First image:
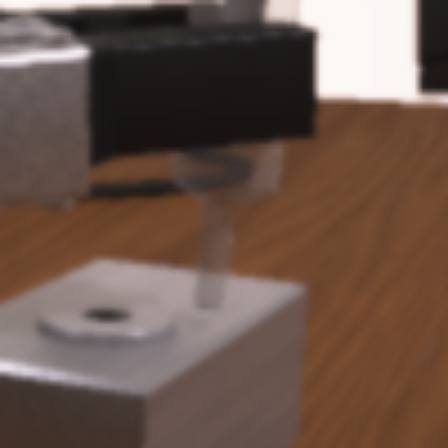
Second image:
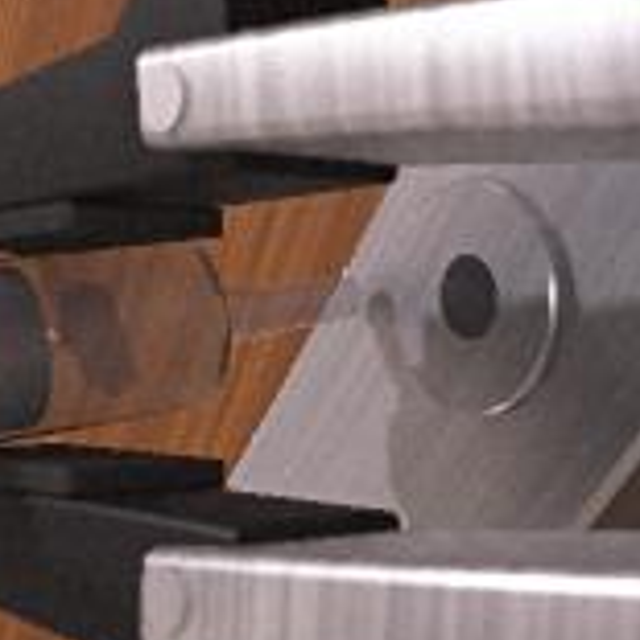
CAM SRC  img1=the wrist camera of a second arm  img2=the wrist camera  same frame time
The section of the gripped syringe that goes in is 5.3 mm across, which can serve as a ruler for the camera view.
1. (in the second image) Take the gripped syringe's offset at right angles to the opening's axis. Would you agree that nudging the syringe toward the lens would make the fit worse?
No

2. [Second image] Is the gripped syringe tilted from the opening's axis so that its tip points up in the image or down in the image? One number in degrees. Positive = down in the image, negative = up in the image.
-5

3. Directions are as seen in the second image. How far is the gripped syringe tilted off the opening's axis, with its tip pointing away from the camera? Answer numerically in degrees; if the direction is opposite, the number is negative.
-7

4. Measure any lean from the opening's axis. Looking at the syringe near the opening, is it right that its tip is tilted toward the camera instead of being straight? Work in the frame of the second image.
Yes

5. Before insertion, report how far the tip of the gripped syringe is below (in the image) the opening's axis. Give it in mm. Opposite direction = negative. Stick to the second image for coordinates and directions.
-1

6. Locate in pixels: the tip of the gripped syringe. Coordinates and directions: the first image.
(207,307)

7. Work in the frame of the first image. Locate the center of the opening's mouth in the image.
(107,315)

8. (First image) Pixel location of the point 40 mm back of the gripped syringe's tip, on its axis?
(239,50)

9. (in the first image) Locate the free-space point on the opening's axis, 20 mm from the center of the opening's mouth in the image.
(111,187)

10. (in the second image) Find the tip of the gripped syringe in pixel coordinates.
(350,296)

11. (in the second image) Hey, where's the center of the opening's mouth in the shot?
(468,297)

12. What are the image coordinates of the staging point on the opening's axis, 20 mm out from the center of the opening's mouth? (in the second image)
(306,303)

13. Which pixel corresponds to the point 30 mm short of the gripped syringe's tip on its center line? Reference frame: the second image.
(86,337)

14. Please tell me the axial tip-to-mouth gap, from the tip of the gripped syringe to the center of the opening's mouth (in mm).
0 mm

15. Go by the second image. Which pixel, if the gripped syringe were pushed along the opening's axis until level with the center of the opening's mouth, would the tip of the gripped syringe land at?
(353,295)

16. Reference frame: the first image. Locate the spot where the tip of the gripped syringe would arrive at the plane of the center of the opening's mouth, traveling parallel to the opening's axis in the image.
(207,310)
